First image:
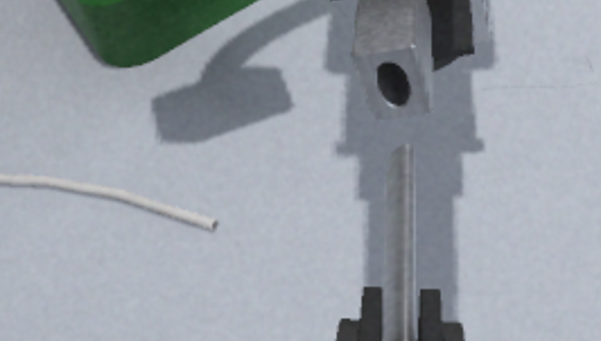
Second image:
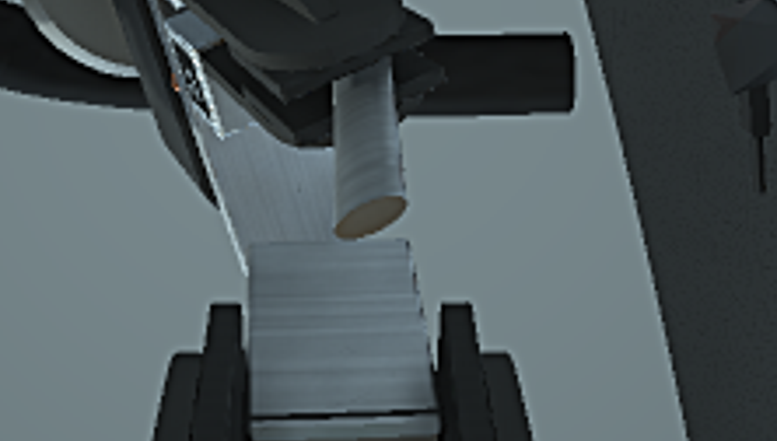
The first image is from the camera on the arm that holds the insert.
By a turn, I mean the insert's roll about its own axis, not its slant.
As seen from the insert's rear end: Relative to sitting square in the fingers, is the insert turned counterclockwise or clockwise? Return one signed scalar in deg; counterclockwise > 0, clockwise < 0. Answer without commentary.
-16
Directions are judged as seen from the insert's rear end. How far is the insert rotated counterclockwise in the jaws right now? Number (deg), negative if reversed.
-16
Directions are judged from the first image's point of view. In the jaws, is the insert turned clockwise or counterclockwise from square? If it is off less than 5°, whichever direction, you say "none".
clockwise
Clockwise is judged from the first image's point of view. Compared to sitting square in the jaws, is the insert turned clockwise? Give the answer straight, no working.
yes
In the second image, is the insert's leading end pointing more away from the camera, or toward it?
toward
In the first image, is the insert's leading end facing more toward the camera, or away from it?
away
